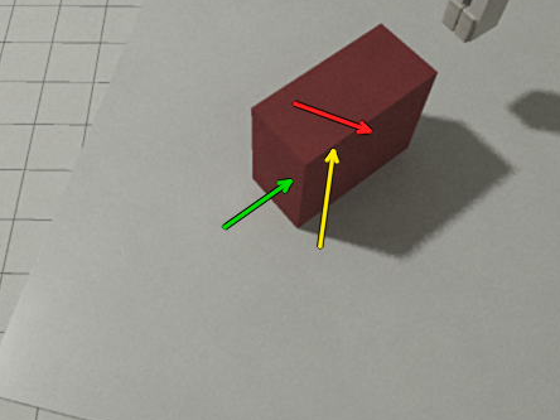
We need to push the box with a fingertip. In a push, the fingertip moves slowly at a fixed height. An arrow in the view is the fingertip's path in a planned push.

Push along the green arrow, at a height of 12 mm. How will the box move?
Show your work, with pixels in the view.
The push goes from [224, 227] to [290, 181].
In the view, it goes mostly right.
The center of mass is at [337, 129]. Projected to the push's height, it's at [333, 150].
The push's line passes through the center of mass.
Pushing right, through the center of mass, slides it with almost no turn.
Answer: It slides along with almost no turn.
